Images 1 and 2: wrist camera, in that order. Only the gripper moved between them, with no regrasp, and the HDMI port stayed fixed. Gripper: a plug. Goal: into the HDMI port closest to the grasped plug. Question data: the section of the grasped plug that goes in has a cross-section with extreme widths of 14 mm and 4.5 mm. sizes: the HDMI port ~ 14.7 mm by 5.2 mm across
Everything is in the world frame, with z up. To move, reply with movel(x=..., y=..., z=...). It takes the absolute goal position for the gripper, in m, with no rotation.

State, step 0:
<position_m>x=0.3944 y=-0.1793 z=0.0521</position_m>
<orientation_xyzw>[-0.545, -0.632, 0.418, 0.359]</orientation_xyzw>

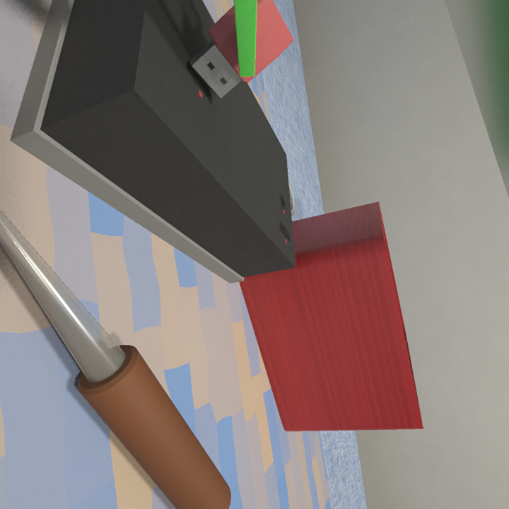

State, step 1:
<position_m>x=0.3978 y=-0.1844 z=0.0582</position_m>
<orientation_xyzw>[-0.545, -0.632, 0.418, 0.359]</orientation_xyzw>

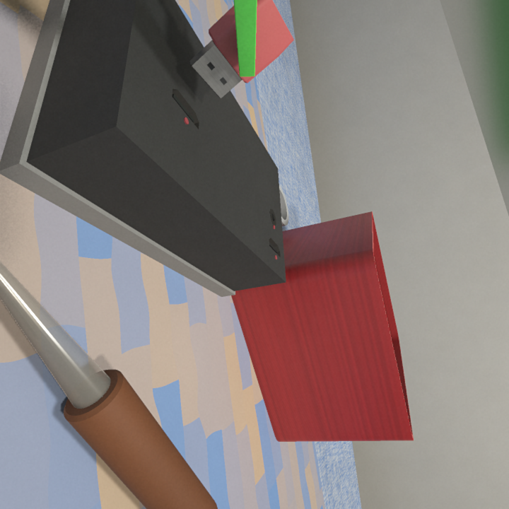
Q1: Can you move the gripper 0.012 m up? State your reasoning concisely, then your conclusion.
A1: Now at x=0.3978 y=-0.1844 z=0.0582
Move by x=0.0000 y=0.0000 z=0.0120
x: 0.3978 + 0.0000 = 0.3978
y: -0.1844 + 0.0000 = -0.1844
z: 0.0582 + 0.0120 = 0.0702
Final answer: movel(x=0.3978, y=-0.1844, z=0.0702)
